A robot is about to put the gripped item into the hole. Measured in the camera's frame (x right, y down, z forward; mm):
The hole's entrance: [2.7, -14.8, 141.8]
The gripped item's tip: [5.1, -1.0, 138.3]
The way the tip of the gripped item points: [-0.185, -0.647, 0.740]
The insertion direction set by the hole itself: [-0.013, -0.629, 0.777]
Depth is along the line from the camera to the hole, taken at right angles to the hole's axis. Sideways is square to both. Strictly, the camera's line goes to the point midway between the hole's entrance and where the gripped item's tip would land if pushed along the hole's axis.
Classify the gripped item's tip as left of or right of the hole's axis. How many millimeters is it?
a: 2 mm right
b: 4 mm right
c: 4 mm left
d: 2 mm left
a
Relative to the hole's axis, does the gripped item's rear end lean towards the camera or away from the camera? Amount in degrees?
Away, 3 deg
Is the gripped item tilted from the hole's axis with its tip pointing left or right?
Left
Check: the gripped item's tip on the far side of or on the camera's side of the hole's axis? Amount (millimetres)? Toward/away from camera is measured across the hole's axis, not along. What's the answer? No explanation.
Far side, 9 mm
